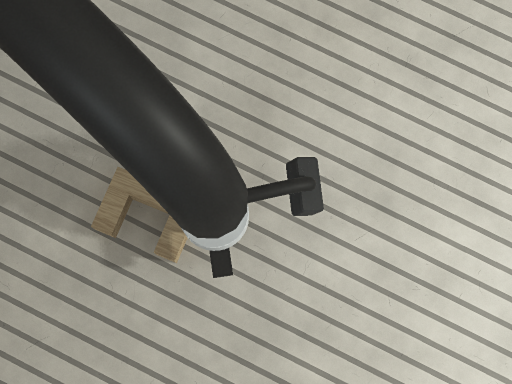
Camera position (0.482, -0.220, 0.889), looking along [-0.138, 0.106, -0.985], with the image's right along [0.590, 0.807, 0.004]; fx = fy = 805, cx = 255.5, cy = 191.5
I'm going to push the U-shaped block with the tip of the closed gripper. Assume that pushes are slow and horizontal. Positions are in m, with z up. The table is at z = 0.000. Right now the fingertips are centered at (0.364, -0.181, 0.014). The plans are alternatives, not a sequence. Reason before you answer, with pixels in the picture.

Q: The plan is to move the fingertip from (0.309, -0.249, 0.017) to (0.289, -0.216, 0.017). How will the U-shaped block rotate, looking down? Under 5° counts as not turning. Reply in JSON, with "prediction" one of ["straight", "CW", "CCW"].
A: Center of mass: (149, 210)
Path: (137, 219) to (151, 188)
Looking along the push, its line passes 0.008 m left of the center of mass.
Pushing on the left turns it clockwise.
Answer: {"prediction": "CW"}

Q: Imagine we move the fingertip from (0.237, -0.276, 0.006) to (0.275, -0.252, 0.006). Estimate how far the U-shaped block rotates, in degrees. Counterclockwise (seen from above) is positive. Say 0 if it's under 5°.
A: Center of mass: (149, 210)
Path: (82, 183) to (119, 198)
The line of the push goes through the center of mass.
That leaves almost no lever to turn it.
Answer: 0

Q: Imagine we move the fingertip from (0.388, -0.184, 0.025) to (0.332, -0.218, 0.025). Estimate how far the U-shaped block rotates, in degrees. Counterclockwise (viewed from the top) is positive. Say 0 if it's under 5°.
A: Center of mass: (149, 210)
Path: (227, 242) to (171, 219)
Looking along the push, its line passes 0.001 m left of the center of mass.
That leaves almost no lever to turn it.
Answer: 0

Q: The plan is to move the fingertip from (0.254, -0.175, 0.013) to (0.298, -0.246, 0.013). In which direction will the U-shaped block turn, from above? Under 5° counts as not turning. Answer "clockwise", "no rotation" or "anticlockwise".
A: Center of mass: (149, 210)
Path: (164, 142) to (134, 210)
Looking along the push, its line passes 0.015 m right of the center of mass.
Pushing on the right turns it counterclockwise.
Answer: anticlockwise

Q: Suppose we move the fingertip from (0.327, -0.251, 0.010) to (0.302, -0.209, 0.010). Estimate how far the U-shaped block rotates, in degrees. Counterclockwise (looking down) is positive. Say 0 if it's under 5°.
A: Center of mass: (149, 210)
Path: (146, 235) to (164, 194)
Looking along the push, its line passes 0.007 m right of the center of mass.
Pushing on the right turns it counterclockwise.
Answer: 11
